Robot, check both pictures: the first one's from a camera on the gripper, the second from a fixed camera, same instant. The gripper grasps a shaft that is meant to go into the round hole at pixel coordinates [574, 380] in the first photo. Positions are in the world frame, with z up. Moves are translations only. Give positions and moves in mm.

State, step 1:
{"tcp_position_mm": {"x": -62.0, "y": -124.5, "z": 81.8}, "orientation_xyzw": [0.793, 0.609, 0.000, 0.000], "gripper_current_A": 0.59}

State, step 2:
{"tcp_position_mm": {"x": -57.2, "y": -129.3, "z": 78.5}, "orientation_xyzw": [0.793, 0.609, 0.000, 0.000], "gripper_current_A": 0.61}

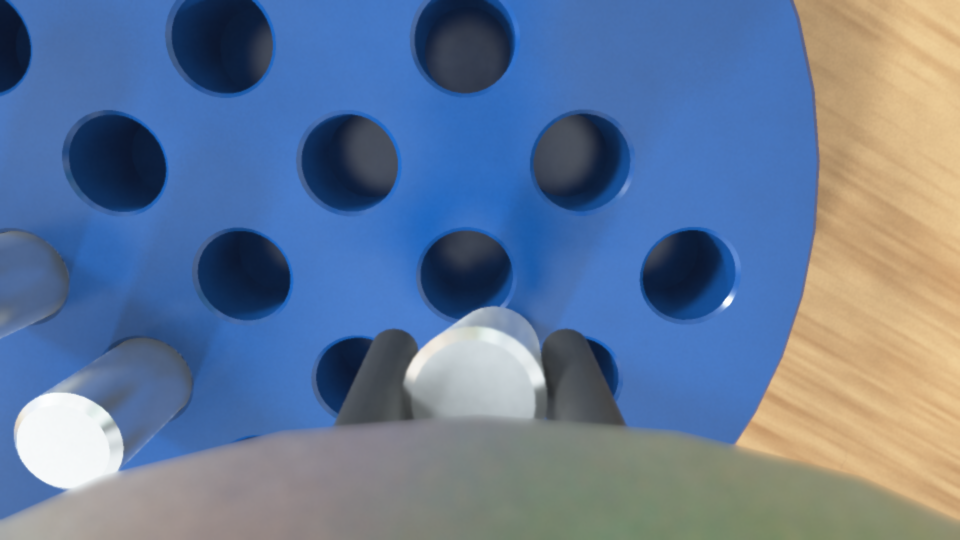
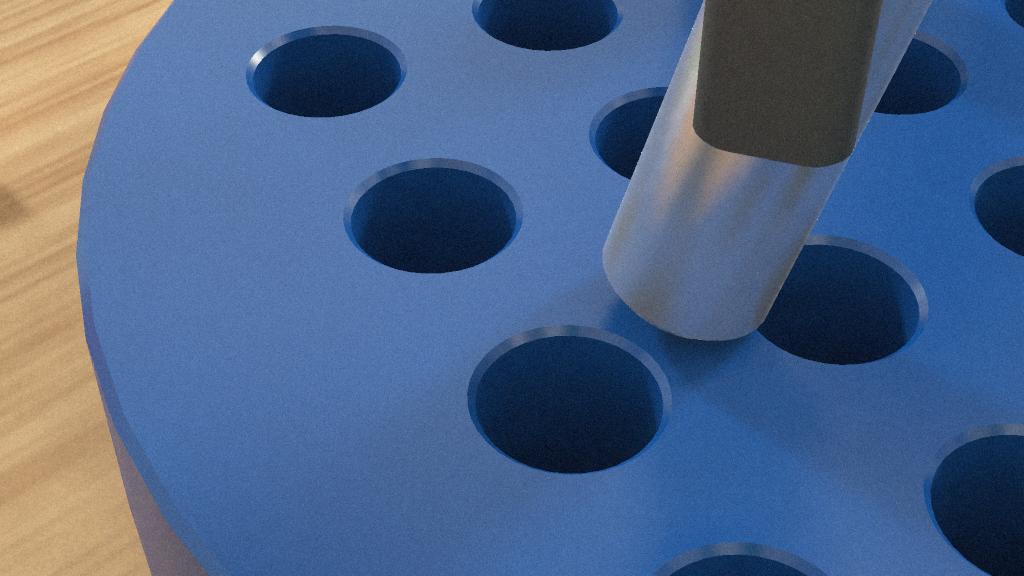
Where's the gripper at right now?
{"x": -57.2, "y": -129.3, "z": 78.5}
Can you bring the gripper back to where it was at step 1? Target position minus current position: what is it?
{"x": -4.8, "y": 4.8, "z": 3.3}
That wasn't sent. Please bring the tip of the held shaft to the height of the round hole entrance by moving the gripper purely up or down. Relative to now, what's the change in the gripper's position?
{"x": 0.0, "y": 0.0, "z": -2.8}
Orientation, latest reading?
[0.793, 0.609, 0.000, 0.000]
